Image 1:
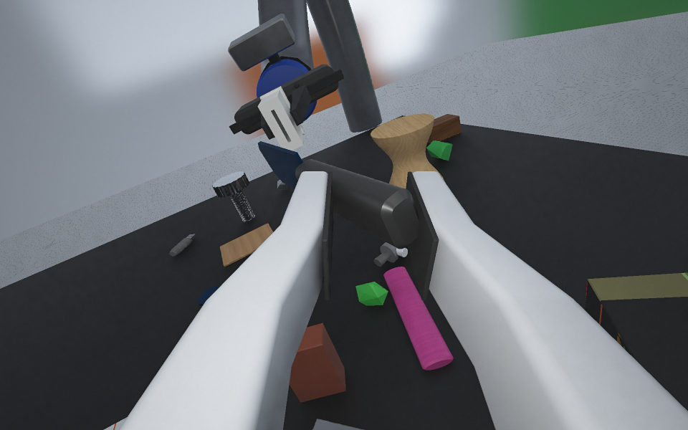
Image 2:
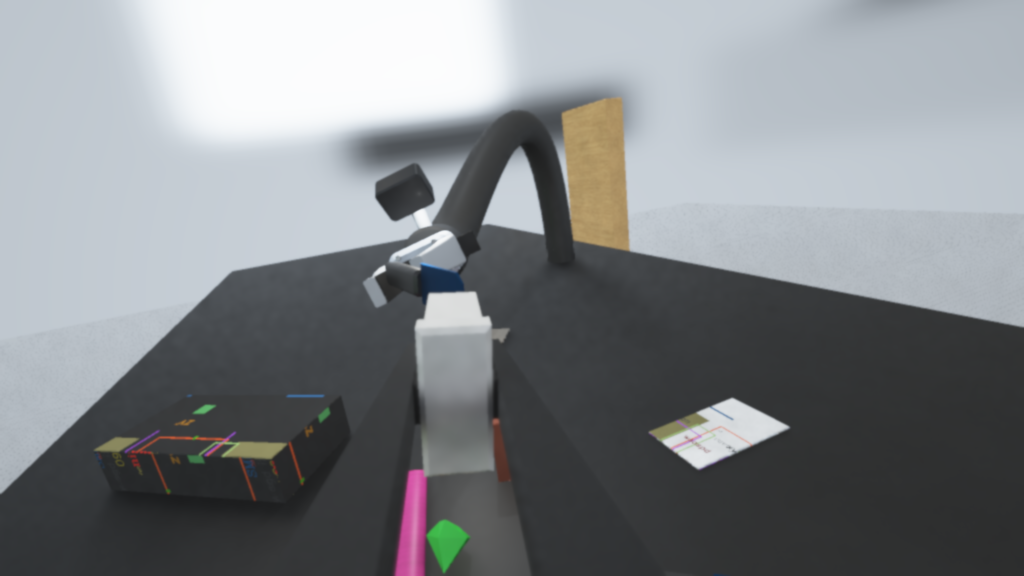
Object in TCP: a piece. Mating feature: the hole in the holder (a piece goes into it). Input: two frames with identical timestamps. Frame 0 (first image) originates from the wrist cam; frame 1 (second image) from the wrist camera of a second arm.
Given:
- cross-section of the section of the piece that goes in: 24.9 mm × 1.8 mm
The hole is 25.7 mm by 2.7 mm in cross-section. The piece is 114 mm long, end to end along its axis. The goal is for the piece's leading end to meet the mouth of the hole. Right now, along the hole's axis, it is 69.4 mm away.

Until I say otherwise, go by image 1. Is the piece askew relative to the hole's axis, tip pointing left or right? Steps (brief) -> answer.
Tip at (267, 160)
50 mm back along its center line: (305, 177)
If it were straight, that would be at (257, 199)
The difference has a component of 49.2 px right
At about 2.43 px/mm, that's 49.2 / 2.43 = 20.2 mm
Its rear end leans asin(20.2 / 50) = 24° that way, so its tip points left
Answer: left

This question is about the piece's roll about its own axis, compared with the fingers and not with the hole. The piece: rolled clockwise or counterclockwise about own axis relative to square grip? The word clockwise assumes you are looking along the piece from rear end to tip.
counterclockwise

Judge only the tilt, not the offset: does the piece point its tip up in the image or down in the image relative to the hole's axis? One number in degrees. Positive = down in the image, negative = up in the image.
8

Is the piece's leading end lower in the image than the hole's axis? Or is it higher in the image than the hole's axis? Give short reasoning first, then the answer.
Tip at (267, 160), hole at (281, 126)
Gap along the axis ≈ 69.4 mm
Pushed straight in, it lands at (274, 129)
Its miss has a component of 3.2 px down in the image
Scale that way ≈ 1.37 px/mm
Offset = 3.2 / 1.37 = 2.3 mm
Answer: lower

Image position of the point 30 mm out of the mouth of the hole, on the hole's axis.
(279, 137)

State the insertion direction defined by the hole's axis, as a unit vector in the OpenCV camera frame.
[-0.13, -0.47, 0.87]

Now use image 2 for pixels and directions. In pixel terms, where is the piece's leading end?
(463, 298)

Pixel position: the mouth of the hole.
(454, 346)

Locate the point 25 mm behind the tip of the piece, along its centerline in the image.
(443, 291)

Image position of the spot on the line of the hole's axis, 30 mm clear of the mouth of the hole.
(453, 321)

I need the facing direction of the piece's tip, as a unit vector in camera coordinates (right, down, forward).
[0.53, 0.15, -0.83]

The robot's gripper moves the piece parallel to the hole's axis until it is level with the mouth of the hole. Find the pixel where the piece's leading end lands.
(470, 345)

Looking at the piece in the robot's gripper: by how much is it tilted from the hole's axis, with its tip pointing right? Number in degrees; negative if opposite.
25
